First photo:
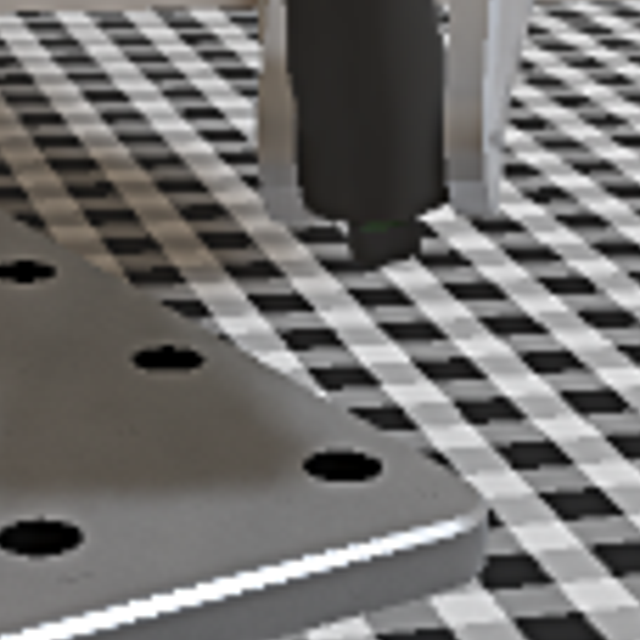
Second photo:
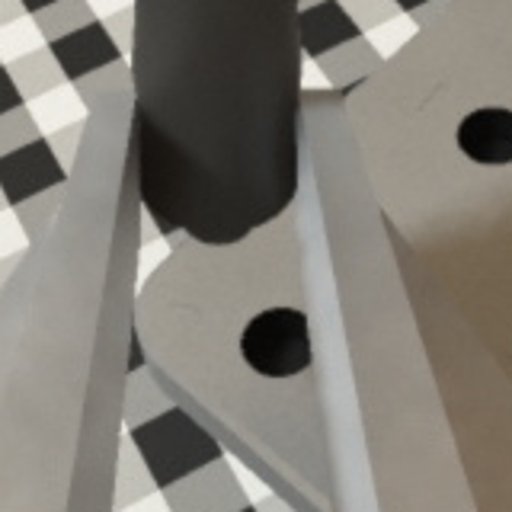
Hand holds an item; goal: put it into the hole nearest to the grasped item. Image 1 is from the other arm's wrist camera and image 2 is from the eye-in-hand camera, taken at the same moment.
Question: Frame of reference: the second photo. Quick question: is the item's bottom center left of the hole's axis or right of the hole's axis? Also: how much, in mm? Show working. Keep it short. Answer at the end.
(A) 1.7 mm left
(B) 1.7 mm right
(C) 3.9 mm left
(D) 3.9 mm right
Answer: Bottom at [218, 217], hole at [279, 341]
Gap along the axis ≈ 26.9 mm
Pushed straight in, it lands at [248, 348]
Its miss has a component of 32.2 px left
Scale that way ≈ 8.31 px/mm
Offset = 32.2 / 8.31 = 3.9 mm
Answer: C
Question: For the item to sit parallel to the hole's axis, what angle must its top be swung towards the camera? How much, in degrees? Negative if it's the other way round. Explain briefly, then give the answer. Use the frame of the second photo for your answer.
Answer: If it were straight, the item would be seen about 36° from end-on
It's seen about 43° from end-on
Its top leans 43 - 36 = 7° away from the camera, so its bottom points towards the camera
Answer: 7
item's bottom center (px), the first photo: [385, 250]
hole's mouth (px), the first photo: [342, 466]
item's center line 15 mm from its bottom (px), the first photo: [373, 127]
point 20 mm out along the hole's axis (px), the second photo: [260, 246]
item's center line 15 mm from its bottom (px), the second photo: [217, 118]
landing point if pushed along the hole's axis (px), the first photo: [375, 467]
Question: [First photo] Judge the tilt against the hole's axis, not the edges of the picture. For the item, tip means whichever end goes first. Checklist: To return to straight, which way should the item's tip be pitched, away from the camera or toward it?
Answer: The tip should be pitched 6° toward the camera.
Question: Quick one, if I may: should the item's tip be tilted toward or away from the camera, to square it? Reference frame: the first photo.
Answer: Toward
